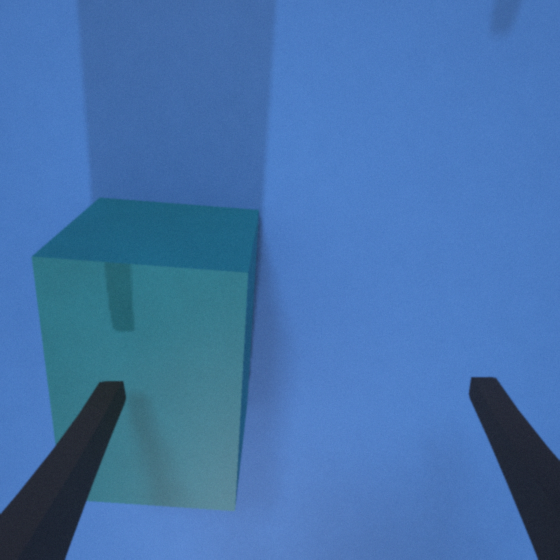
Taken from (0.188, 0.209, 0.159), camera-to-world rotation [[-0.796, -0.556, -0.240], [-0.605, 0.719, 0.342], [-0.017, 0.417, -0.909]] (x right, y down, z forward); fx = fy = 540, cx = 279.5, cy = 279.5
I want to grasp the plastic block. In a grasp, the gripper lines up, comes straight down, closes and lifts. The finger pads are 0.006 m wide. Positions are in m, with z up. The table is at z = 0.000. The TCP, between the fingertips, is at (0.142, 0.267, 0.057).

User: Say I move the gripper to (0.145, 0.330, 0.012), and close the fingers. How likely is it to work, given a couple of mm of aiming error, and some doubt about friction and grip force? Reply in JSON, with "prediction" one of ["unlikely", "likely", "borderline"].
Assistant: {"prediction": "likely"}

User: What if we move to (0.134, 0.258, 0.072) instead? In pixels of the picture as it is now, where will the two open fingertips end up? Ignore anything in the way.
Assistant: (159, 423) and (551, 419)

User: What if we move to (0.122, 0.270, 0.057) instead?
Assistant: (188, 440) and (518, 437)

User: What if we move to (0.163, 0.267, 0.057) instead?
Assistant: (40, 339) and (398, 334)

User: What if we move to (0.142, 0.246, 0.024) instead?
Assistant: (196, 267) and (486, 262)

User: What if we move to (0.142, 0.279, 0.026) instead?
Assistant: (132, 352) and (405, 349)

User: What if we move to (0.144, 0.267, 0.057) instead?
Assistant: (116, 384) and (463, 380)
